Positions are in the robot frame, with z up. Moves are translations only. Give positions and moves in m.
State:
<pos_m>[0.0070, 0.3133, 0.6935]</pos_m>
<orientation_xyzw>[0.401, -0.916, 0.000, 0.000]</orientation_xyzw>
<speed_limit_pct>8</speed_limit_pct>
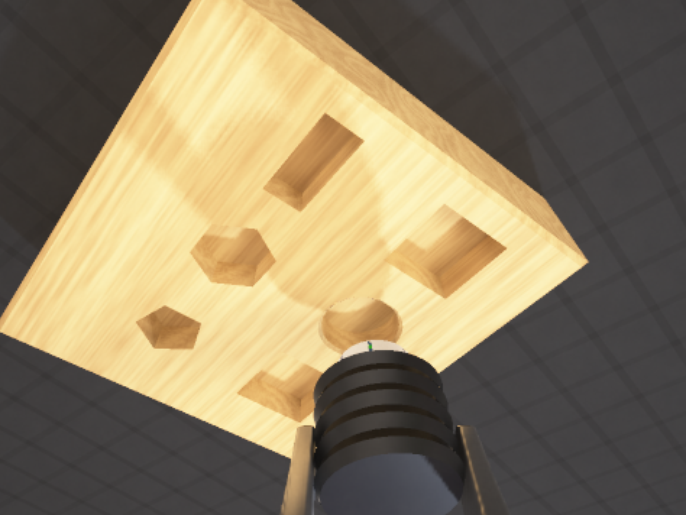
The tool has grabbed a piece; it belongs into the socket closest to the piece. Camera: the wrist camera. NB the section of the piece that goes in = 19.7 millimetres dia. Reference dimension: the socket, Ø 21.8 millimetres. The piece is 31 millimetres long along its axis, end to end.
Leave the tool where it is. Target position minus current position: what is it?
[0.0000, 0.0000, 0.0000]

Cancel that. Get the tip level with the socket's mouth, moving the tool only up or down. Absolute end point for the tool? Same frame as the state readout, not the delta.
[0.0070, 0.3133, 0.6815]
